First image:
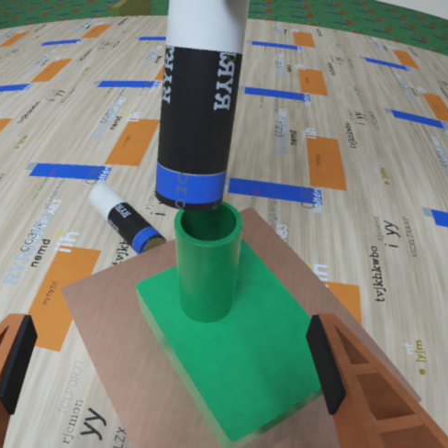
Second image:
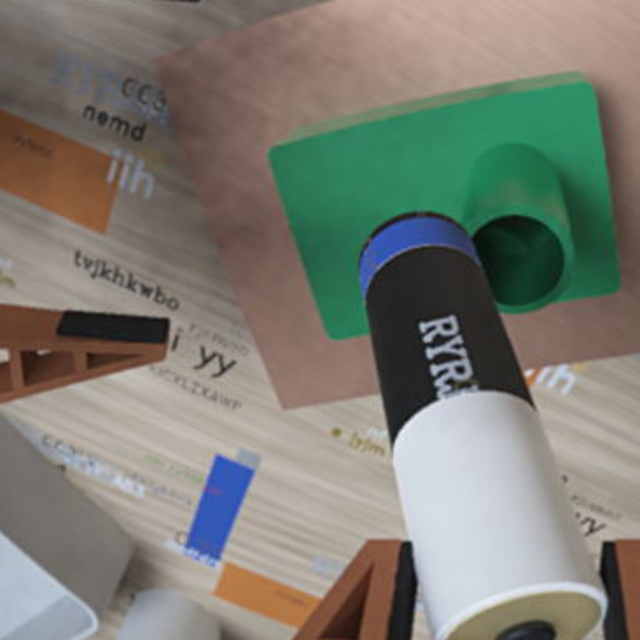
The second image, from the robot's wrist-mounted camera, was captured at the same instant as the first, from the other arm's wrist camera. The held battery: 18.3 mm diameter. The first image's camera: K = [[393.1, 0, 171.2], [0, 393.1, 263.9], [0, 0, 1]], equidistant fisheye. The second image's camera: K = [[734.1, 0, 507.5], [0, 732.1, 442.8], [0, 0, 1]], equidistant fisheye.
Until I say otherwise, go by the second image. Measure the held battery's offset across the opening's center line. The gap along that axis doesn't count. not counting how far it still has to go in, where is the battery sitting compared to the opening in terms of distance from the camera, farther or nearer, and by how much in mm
nearer, 10.1 mm
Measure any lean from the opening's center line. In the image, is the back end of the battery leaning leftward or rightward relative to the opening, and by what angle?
Rightward, 16°
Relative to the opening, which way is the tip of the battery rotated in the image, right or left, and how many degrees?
Left, 16 degrees
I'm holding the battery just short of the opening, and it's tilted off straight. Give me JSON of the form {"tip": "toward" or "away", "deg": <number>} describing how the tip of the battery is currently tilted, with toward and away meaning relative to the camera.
{"tip": "toward", "deg": 11}
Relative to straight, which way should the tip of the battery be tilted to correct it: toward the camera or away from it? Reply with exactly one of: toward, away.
away
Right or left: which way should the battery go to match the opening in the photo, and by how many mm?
Right, 17.2 mm
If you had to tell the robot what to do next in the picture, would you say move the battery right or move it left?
I'd say move it right.
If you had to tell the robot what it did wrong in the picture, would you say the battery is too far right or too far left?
I'd say it's too far left.
